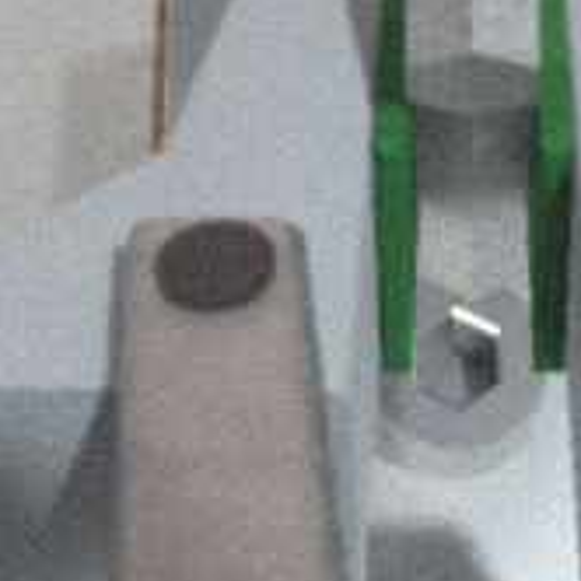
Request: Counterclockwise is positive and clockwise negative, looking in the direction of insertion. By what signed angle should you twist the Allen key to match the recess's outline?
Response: +4°
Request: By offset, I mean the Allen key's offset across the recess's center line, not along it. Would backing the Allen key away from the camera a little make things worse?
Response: No
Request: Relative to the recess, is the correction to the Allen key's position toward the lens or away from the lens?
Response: Away from the lens
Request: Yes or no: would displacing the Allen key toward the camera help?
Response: No
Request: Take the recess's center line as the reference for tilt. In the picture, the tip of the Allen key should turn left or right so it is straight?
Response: left
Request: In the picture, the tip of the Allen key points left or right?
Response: right
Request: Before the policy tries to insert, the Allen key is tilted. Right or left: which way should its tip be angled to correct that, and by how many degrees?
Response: Left, 2 degrees
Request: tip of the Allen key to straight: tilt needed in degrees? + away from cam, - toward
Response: -2°
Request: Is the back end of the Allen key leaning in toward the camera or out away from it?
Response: toward
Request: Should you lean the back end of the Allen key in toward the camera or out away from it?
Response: away
